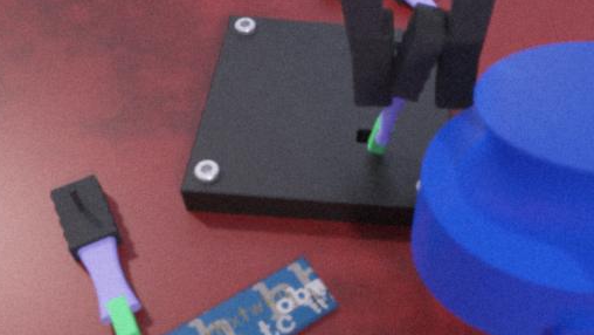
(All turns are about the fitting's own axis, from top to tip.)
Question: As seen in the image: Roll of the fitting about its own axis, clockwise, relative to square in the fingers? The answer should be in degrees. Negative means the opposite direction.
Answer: 0
